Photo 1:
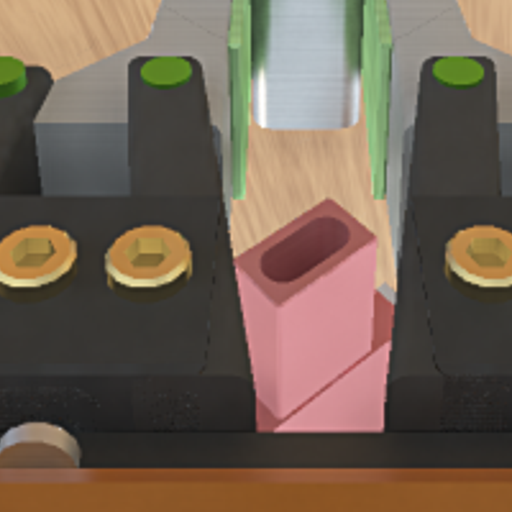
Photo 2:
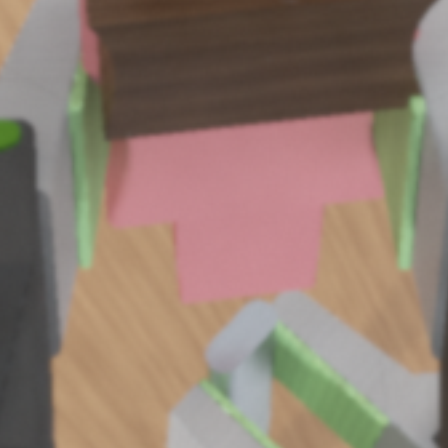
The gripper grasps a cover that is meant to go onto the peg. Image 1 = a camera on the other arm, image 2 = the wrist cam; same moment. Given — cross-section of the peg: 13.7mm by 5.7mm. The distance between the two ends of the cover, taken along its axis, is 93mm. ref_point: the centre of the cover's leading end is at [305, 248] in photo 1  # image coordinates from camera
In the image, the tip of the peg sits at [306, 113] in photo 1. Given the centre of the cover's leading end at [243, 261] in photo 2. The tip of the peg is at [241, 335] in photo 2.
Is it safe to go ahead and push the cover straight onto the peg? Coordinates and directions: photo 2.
No. Turn the cover 40.6° counterclockwise, as seen from its back end. Then guide it straight on.

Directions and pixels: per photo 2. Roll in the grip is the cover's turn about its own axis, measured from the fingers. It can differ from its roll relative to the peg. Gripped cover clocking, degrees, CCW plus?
+7.6°

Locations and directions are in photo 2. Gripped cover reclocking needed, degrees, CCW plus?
-7.6°
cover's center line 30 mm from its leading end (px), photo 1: [304, 385]
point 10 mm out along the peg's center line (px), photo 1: [305, 171]
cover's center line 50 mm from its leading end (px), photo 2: [246, 41]
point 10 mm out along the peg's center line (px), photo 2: [242, 307]
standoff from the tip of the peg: 25 mm
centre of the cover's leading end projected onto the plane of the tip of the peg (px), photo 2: [241, 336]
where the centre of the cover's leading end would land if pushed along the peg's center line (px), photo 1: [306, 113]
